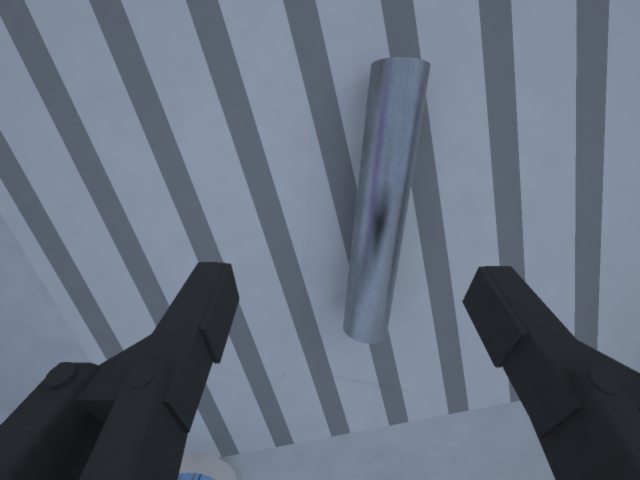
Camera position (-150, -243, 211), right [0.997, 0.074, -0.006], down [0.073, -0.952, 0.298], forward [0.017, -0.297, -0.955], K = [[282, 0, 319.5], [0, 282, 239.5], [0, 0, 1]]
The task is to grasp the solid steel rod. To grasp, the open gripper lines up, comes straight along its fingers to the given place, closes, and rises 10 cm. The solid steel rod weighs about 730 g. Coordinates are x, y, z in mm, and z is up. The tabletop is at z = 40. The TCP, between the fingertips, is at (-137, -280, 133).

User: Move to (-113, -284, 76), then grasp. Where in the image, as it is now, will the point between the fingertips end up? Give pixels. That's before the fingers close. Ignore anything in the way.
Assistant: (389, 242)

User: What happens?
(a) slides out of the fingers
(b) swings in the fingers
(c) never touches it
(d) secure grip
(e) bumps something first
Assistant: c
